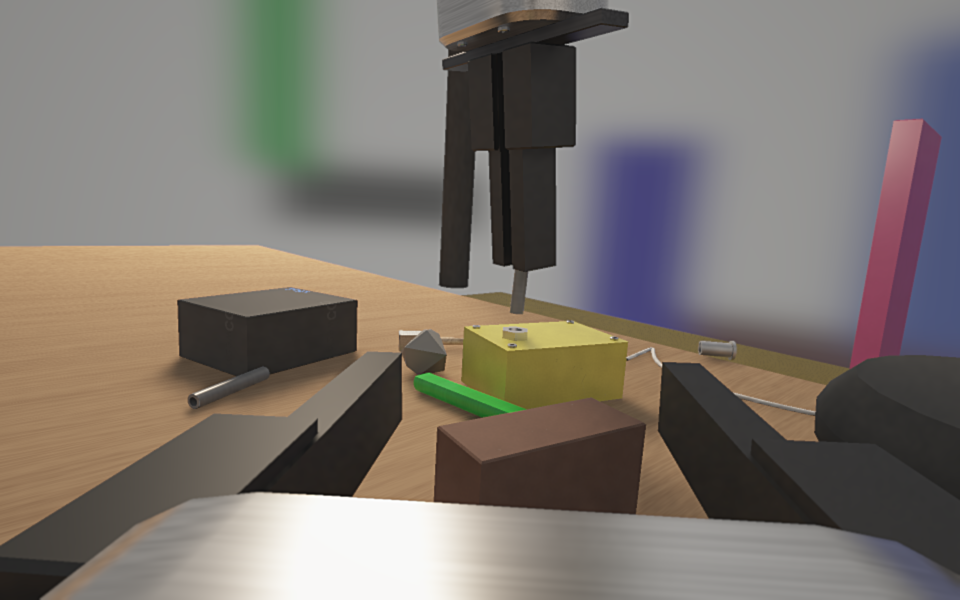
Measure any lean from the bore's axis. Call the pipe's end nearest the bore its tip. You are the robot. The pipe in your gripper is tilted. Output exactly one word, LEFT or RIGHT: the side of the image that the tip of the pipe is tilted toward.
LEFT
